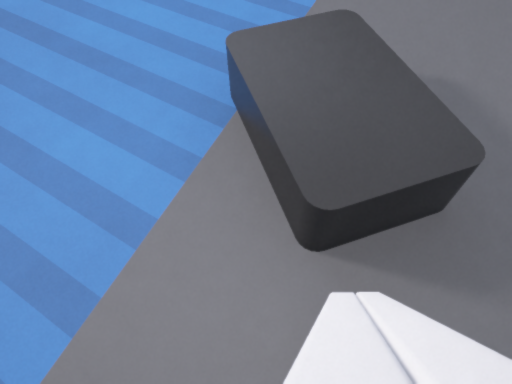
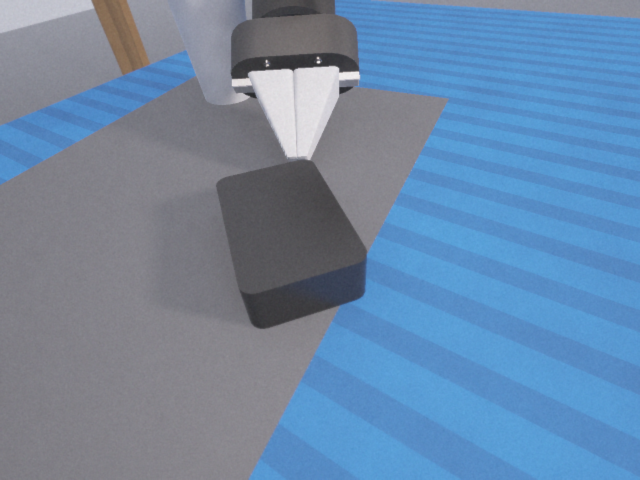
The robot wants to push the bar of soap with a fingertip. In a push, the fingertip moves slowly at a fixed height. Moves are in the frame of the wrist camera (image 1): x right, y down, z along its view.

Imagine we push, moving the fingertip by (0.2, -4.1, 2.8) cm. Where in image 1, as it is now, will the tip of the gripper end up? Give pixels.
(335, 167)

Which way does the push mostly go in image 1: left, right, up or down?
up

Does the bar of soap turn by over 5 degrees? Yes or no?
No

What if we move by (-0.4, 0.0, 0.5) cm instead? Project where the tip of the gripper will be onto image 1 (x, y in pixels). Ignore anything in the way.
(333, 306)
